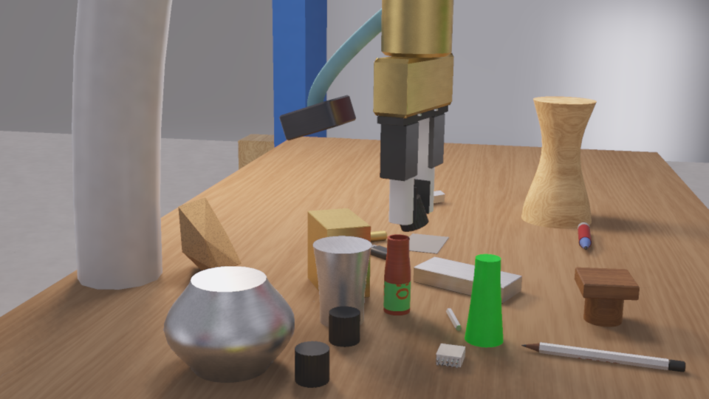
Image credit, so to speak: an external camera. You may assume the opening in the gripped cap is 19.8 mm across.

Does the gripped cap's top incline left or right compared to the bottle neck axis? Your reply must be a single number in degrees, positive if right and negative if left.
-20.0
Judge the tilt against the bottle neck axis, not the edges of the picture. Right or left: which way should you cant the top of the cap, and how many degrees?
Right, 20.0 degrees
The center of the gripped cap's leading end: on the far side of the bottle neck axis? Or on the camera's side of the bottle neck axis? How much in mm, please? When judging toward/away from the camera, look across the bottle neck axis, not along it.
Unclear from this view: somewhere between 3.0 mm to the far side and 16.0 mm to the far side. I'd look again from closer, or from another side.
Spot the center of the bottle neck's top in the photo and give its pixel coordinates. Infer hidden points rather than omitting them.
[398, 237]
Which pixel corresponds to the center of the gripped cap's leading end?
[415, 225]
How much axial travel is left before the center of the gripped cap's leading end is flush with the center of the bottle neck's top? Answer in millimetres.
8.4 mm
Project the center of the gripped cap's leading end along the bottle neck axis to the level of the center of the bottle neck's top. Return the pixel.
[414, 234]
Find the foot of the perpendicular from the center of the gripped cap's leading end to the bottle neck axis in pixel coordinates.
[398, 227]
